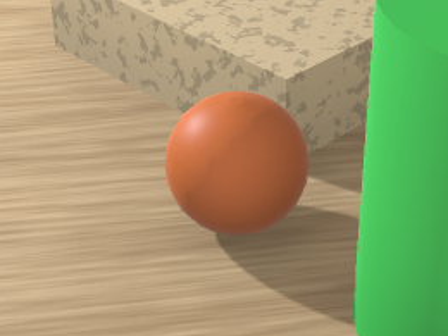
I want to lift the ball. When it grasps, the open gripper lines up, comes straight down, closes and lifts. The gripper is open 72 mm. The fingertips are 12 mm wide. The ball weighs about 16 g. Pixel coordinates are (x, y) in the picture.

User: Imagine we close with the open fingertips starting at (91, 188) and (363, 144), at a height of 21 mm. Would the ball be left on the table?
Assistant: No.
